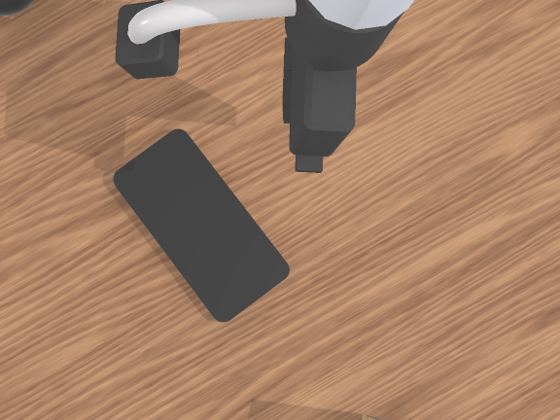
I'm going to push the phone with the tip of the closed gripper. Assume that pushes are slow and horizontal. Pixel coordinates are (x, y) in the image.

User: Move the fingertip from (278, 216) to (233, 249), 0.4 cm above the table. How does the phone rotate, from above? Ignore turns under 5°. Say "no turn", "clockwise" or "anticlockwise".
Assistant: clockwise
